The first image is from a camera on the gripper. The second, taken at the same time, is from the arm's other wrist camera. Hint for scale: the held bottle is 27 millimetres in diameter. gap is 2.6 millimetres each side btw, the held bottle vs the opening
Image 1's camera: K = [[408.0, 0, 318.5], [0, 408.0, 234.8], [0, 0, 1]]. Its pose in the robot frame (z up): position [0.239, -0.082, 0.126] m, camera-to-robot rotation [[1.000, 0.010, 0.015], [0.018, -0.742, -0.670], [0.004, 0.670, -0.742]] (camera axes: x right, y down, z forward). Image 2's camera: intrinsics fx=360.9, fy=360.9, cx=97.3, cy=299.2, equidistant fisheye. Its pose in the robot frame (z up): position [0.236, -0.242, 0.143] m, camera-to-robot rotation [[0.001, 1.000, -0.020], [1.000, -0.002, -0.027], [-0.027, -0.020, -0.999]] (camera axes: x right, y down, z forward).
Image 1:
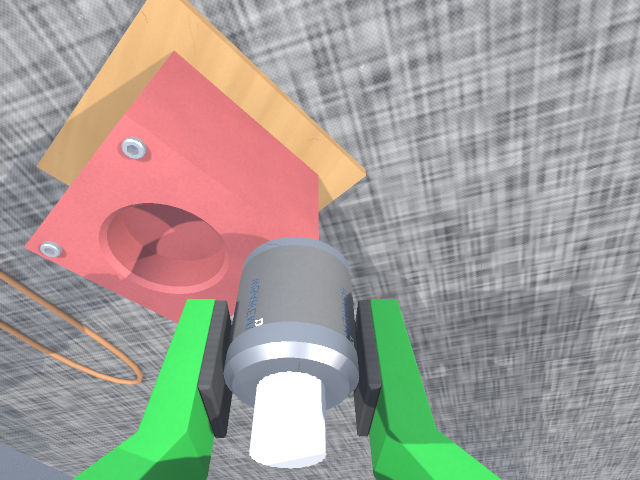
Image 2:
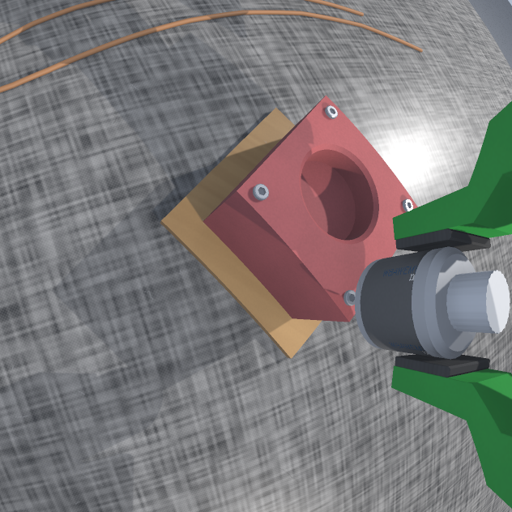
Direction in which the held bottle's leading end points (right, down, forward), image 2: [0.03, 0.02, 1.00]
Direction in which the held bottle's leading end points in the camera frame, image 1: [0.00, -0.67, 0.74]
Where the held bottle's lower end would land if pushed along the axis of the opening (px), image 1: (298,241)
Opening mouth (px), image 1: (165,253)

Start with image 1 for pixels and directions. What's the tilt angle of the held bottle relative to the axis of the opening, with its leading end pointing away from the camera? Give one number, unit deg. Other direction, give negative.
0
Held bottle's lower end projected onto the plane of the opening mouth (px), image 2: (361,304)

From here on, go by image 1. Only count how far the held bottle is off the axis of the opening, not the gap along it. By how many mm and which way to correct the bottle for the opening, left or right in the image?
34.5 mm left

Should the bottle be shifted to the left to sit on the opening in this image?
Yes
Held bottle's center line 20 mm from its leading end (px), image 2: (428,303)
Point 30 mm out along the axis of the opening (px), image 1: (129,346)
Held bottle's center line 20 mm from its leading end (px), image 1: (293,338)
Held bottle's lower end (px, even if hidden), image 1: (296,270)
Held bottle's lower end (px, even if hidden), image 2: (381,303)
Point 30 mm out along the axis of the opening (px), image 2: (400,163)
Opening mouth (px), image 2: (342,192)

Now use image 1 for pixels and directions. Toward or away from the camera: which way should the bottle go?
Away from the camera
